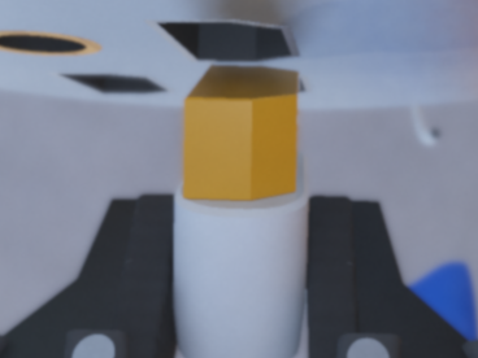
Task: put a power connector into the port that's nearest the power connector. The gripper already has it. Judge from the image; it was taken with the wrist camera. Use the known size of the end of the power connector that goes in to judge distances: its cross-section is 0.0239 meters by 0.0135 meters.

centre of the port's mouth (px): (233, 43)
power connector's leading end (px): (248, 80)
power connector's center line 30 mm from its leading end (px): (244, 294)
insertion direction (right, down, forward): [0.01, -0.96, 0.26]
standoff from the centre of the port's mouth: 4.2 mm
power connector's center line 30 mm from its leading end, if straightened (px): (242, 320)
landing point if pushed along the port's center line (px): (249, 49)
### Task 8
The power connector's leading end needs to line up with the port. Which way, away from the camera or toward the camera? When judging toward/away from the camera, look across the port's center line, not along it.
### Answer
toward
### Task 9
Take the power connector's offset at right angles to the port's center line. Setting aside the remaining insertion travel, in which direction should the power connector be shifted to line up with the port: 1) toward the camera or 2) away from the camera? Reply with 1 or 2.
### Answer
1
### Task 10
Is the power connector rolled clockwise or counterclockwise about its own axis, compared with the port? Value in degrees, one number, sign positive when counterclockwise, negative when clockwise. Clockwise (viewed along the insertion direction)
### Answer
-4
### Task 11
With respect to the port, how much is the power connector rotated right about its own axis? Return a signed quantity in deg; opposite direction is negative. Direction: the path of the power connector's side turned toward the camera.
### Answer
4
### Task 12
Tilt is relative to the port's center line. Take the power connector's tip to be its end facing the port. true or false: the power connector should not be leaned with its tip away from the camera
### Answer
false
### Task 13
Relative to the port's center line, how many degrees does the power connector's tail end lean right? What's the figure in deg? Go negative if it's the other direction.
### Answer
1
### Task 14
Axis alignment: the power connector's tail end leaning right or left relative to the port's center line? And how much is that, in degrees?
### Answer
right, 1°
